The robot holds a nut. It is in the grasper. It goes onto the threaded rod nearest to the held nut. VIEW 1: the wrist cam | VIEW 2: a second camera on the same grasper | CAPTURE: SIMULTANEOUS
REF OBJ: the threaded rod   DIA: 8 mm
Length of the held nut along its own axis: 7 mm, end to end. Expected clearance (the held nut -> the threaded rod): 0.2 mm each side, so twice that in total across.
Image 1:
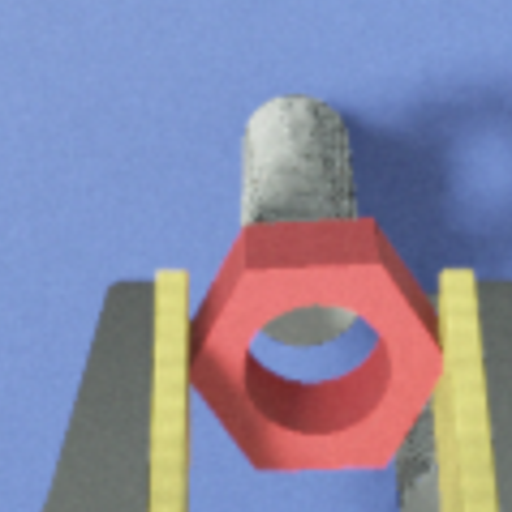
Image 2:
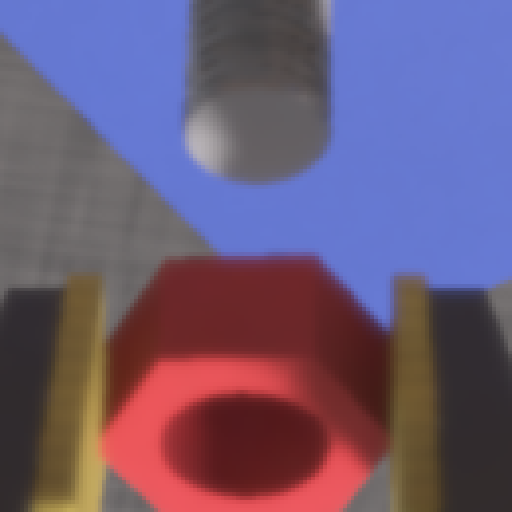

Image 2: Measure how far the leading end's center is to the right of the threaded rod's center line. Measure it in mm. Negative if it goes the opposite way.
-0.1
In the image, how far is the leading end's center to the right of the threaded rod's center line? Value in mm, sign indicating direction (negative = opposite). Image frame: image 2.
-0.1
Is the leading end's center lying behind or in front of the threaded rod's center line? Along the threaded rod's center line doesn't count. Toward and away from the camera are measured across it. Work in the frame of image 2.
behind
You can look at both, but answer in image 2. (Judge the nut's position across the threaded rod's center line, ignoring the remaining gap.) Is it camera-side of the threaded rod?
No.
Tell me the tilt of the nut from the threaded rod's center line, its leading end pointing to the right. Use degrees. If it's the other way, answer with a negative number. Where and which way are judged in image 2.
1
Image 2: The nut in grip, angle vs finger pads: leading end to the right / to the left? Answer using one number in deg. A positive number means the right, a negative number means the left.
1
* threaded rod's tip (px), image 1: (303, 295)
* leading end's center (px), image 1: (312, 318)
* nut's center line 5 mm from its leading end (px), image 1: (315, 356)
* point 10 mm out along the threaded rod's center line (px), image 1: (307, 365)
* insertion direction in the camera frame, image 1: [0.00, -0.45, 0.89]
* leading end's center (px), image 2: (249, 337)
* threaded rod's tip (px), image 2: (256, 137)
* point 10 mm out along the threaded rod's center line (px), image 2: (253, 283)
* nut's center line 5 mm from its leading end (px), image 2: (246, 416)
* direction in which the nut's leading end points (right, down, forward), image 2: [0.01, -0.61, 0.80]
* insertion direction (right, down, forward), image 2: [0.00, -0.61, 0.80]
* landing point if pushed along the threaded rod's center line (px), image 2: (252, 182)
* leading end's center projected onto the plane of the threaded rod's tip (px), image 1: (308, 246)
